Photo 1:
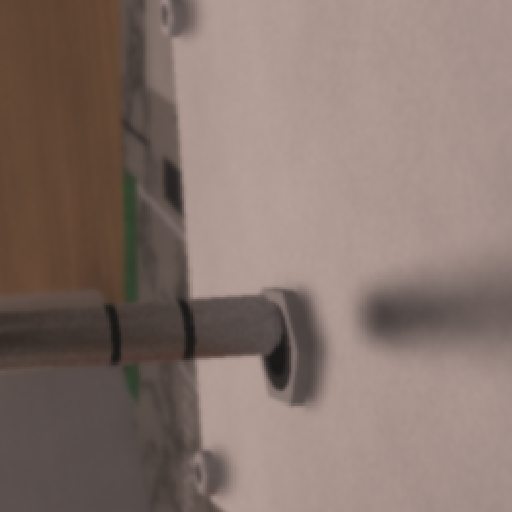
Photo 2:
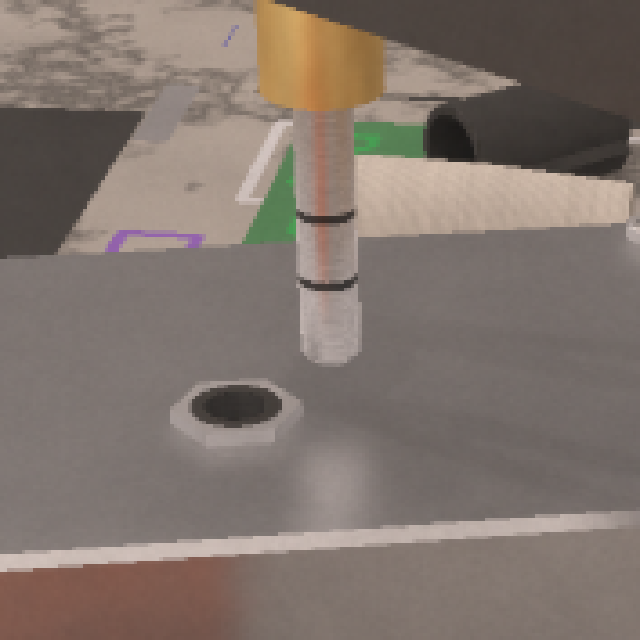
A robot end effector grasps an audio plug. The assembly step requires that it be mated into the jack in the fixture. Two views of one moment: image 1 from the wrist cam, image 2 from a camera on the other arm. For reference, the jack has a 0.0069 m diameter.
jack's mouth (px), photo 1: (275, 345)
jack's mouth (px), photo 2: (236, 405)
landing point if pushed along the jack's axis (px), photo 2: (331, 384)
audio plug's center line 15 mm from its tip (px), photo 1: (128, 333)
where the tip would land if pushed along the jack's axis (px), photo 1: (306, 321)
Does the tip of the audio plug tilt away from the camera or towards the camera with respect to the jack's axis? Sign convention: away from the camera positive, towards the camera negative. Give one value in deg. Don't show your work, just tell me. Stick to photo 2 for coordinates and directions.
-0.1
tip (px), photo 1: (274, 323)
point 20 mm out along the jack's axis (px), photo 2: (226, 231)
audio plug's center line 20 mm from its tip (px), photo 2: (325, 181)
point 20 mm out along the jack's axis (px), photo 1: (96, 357)
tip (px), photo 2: (331, 356)
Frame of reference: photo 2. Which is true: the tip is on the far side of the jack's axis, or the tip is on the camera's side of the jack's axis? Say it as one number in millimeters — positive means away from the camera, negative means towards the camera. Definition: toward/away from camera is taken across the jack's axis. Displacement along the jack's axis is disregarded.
+4.4
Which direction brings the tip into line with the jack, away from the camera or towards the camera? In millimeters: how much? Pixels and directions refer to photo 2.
4.4 mm towards
